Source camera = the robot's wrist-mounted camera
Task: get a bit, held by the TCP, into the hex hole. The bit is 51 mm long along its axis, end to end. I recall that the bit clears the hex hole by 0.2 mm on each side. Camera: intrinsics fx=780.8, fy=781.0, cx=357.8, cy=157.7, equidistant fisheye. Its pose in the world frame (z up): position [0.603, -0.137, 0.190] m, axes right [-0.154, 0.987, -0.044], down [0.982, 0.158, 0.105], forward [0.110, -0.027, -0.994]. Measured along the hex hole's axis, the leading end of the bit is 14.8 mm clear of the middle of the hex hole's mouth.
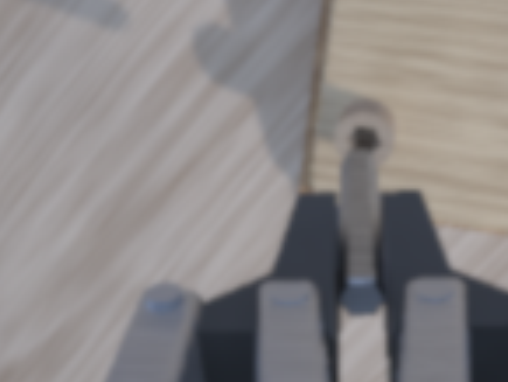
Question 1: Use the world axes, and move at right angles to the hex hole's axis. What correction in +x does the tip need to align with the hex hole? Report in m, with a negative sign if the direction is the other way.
+0.0010
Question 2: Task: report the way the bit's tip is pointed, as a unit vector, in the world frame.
[-0.26, -0.09, -0.96]
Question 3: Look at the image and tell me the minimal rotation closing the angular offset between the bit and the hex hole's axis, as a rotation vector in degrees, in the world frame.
[5, 1, -1]
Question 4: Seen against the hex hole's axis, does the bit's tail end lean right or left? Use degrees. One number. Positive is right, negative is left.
+5
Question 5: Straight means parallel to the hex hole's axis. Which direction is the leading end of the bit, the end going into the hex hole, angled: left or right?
left
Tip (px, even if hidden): [358, 163]
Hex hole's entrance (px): [363, 141]
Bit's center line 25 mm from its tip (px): [360, 218]
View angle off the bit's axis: 22 degrees
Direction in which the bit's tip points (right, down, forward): [-0.01, -0.37, 0.93]
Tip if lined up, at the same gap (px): [358, 167]
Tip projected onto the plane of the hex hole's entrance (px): [364, 137]
